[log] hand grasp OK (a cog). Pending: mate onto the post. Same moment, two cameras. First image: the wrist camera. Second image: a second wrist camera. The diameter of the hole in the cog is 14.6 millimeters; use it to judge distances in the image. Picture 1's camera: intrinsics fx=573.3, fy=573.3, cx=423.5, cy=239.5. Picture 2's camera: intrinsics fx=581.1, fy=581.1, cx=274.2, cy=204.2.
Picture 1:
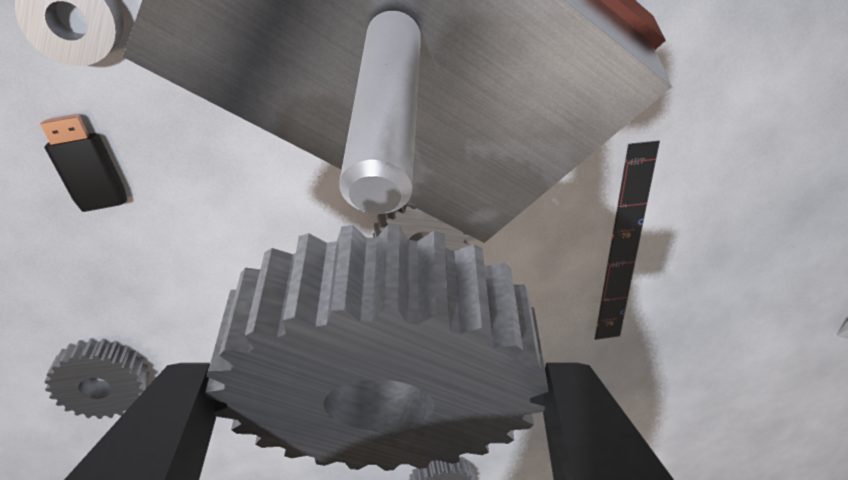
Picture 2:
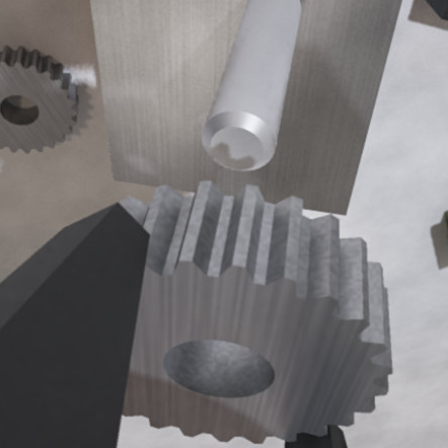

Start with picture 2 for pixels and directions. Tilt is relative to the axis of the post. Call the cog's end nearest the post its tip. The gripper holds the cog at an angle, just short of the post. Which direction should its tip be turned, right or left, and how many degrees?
Right, 2 degrees
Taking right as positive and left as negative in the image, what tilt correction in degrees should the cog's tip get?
2°
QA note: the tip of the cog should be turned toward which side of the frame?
Right
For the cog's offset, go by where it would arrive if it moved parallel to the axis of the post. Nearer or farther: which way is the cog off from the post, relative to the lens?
Farther
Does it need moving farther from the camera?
No.
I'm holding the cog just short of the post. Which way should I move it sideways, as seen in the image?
Left.
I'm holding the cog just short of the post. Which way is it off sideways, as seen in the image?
Right.
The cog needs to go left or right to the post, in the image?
Left
